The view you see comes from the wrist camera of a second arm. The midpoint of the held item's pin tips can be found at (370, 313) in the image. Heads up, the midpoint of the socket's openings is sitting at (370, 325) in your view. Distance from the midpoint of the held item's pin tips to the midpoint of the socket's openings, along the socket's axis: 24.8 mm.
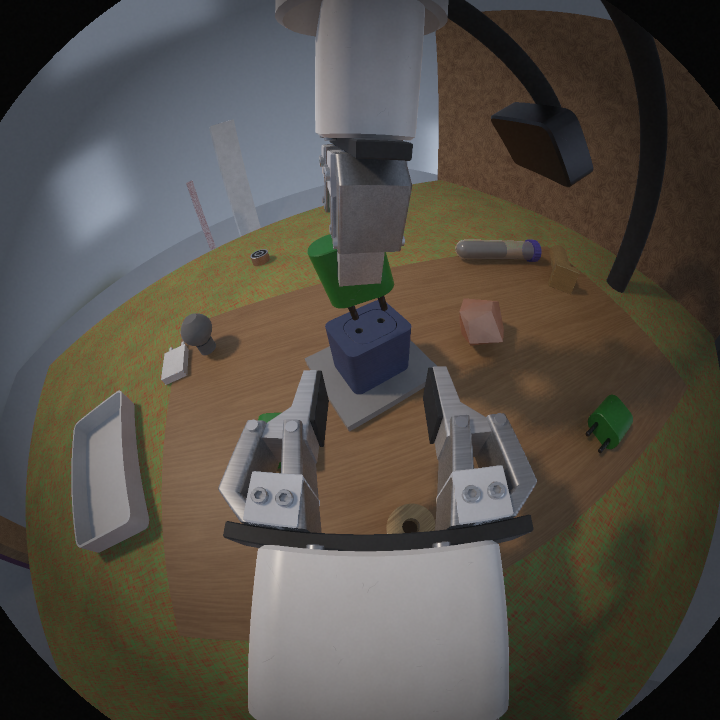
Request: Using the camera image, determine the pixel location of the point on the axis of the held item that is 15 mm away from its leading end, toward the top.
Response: (363, 295)
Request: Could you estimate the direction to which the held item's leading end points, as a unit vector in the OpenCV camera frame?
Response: [0.27, 0.59, 0.76]
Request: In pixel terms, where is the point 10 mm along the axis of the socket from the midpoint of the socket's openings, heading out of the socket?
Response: (369, 315)
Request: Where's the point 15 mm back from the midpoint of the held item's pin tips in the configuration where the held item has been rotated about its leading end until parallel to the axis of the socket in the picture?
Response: (368, 294)
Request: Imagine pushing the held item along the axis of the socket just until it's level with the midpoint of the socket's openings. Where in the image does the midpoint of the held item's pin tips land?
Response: (372, 341)
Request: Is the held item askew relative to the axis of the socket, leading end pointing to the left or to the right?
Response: right
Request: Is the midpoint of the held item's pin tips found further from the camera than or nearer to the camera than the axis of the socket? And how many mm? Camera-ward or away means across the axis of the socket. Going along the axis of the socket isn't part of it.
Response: nearer, 16.1 mm
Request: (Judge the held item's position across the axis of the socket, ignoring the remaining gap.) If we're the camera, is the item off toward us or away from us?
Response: toward us
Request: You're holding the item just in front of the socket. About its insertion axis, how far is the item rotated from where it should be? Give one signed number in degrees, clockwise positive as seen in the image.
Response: +22°
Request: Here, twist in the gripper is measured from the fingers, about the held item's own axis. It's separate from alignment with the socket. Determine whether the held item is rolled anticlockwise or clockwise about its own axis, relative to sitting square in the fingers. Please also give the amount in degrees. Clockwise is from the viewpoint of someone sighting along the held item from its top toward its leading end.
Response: clockwise, 1°
